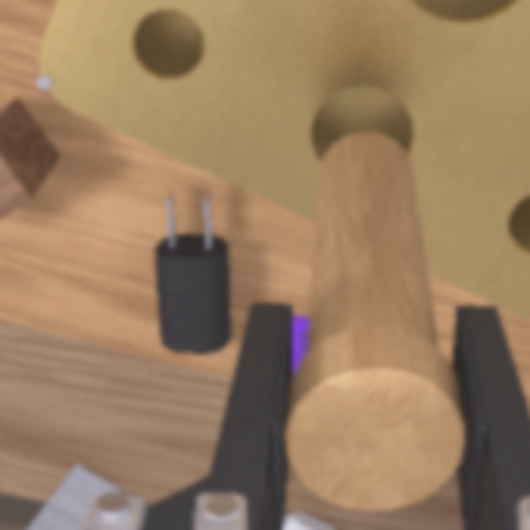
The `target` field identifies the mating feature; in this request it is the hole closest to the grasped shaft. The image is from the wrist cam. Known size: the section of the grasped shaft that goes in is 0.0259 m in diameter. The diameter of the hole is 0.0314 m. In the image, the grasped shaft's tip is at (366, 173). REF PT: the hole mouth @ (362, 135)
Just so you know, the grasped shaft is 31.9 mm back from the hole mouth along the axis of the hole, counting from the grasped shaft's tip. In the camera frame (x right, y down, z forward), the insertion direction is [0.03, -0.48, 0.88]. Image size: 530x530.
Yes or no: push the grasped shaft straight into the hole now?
Yes. It's lined up and straight, so slide it straight in.
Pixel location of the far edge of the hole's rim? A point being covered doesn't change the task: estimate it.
(364, 182)
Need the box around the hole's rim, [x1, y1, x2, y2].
[310, 86, 413, 182]
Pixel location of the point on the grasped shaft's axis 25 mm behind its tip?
(367, 212)
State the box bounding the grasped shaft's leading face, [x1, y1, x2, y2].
[326, 136, 405, 209]
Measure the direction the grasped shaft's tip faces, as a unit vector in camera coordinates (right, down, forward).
[0.03, -0.48, 0.87]
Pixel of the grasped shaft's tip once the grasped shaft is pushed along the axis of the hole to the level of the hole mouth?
(364, 132)
